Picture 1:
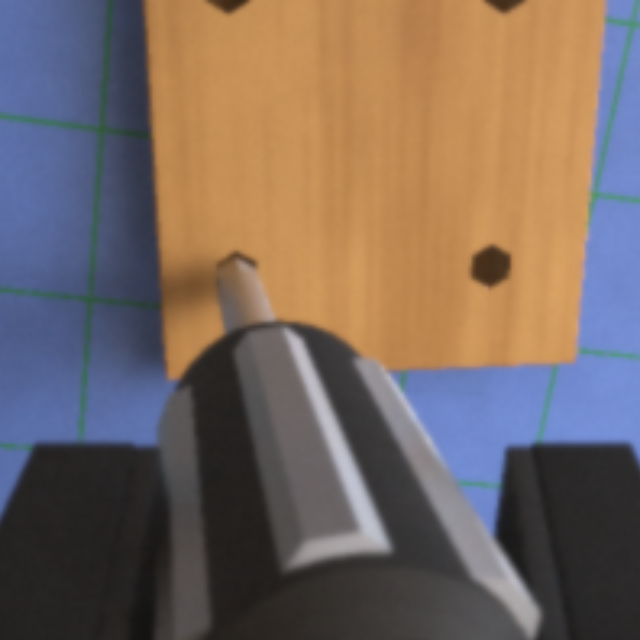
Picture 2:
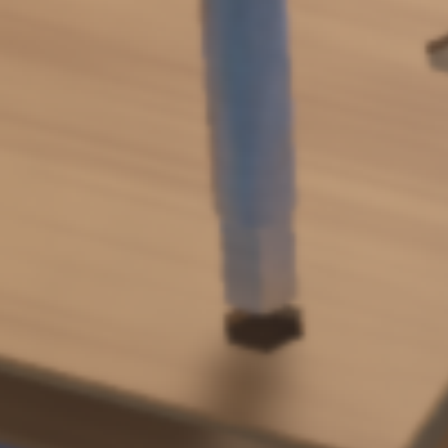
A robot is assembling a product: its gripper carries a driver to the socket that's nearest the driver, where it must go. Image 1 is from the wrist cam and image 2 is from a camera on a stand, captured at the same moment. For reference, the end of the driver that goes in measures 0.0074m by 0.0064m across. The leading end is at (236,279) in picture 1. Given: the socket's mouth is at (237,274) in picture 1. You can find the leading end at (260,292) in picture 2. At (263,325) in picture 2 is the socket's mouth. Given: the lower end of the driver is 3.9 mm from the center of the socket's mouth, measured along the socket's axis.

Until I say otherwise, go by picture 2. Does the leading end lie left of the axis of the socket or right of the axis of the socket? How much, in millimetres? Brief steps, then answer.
Leading end at (260,292), socket at (263,325)
Gap along the axis ≈ 3.9 mm
Pushed straight in, it lands at (262,327)
Its miss has a component of 1.5 px left
Scale that way ≈ 11.23 px/mm
Offset = 1.5 / 11.23 = 0.1 mm
Final answer: 0.1 mm left
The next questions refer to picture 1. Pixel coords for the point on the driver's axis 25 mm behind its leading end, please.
(247,318)
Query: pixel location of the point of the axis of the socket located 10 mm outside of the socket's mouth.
(240,287)
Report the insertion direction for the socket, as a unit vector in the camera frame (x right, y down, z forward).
[-0.14, -0.37, 0.92]
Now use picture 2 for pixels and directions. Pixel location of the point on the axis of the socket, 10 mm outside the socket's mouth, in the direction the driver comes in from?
(258,237)
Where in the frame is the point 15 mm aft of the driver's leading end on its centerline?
(252,156)
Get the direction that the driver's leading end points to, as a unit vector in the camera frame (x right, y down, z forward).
[0.03, 0.74, 0.67]
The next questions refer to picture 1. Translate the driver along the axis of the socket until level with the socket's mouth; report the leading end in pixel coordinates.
(235,274)
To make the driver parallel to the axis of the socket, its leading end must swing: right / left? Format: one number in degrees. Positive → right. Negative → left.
0
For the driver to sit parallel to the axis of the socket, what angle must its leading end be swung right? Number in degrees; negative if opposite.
0
